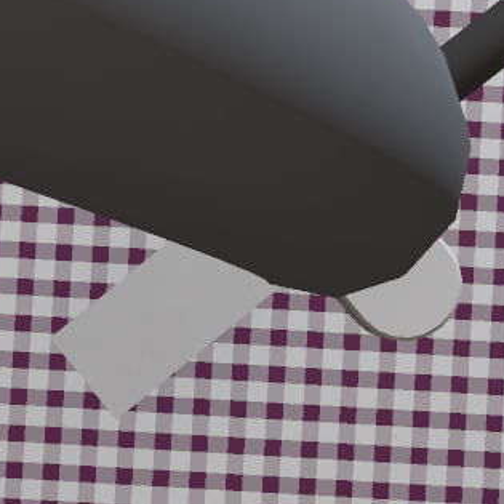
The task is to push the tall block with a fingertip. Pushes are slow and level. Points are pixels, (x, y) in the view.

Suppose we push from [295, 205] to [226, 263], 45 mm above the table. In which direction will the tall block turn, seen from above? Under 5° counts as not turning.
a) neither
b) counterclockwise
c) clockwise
a
